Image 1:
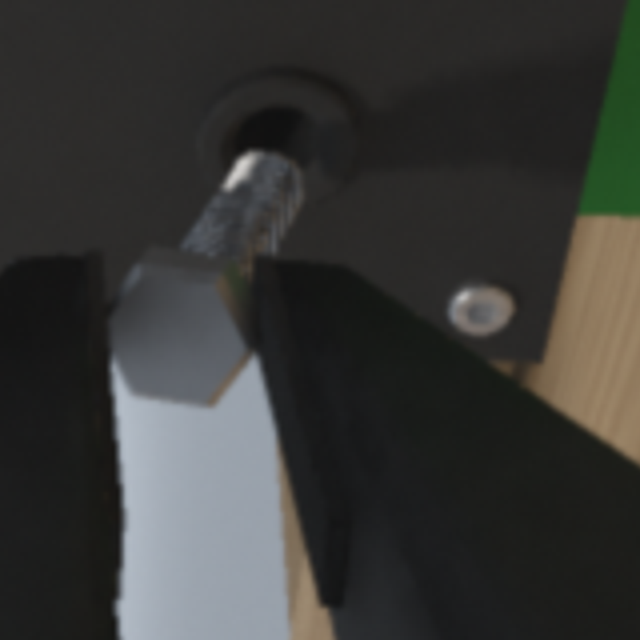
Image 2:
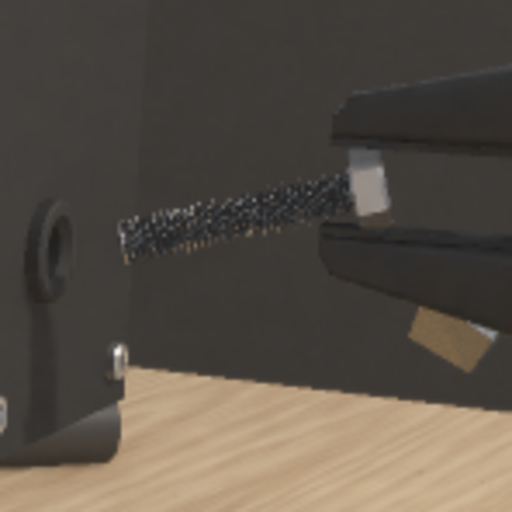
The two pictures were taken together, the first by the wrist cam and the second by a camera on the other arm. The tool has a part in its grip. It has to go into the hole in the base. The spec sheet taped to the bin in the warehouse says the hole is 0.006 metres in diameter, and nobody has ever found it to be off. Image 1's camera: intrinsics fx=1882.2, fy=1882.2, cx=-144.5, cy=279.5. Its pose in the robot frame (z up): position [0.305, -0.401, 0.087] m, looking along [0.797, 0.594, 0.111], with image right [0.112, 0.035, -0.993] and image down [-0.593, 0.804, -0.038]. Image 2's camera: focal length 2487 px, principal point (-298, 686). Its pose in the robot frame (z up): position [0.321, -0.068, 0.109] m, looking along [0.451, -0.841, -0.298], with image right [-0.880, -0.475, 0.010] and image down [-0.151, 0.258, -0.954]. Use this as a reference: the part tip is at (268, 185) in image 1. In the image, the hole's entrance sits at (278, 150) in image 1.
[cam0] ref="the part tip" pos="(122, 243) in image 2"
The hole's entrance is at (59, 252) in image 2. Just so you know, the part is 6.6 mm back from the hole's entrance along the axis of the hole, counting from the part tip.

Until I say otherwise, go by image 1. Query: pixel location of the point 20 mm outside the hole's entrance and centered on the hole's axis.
(301, 327)

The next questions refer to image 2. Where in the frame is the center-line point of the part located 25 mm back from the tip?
(355, 190)

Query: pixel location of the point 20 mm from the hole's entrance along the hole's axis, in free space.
(236, 265)

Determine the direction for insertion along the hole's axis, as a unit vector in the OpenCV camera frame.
[-0.88, -0.15, 0.45]

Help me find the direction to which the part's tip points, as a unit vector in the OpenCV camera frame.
[-0.95, 0.17, 0.28]

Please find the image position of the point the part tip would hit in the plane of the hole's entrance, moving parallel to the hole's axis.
(64, 238)

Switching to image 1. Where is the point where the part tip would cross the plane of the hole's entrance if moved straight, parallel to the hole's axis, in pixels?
(261, 132)

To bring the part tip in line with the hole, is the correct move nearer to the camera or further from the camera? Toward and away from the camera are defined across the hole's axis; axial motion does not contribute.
Further

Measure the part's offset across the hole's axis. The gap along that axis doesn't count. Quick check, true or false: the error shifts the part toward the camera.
True

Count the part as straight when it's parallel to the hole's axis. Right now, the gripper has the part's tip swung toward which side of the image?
Right

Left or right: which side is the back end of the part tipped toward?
Left

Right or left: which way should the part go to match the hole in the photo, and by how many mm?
Right, 1.0 mm

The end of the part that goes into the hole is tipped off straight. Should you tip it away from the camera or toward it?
toward

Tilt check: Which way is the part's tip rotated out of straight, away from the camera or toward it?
The tip is rotated 18.1° away from the camera.

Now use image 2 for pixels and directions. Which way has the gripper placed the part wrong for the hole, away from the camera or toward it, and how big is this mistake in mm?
Away from the camera, 1.2 mm.

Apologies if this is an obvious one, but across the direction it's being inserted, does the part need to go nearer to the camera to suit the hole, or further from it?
nearer

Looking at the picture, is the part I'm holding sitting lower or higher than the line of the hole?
higher

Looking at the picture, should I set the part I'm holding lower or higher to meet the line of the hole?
lower
